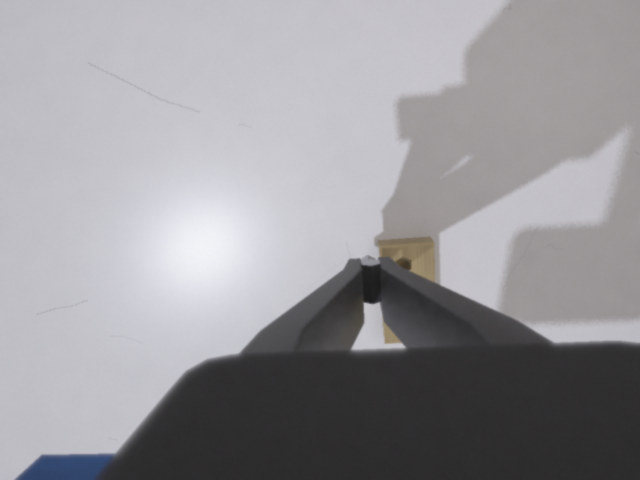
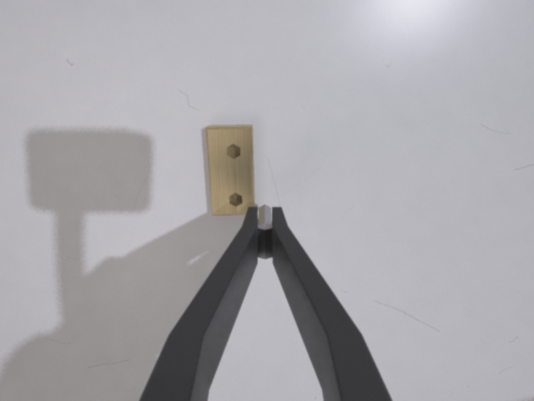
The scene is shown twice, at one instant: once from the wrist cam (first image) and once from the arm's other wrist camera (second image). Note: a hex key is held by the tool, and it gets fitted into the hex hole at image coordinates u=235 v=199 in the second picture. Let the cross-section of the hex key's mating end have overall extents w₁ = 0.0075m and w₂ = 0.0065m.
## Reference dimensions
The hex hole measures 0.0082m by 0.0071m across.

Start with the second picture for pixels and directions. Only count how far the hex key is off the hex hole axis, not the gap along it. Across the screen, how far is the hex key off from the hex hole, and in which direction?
16.3 mm to the right

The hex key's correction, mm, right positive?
-16.3 mm

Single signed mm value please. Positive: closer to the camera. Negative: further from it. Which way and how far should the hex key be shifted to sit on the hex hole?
2.1

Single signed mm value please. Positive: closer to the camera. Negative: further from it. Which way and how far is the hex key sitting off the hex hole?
-2.1
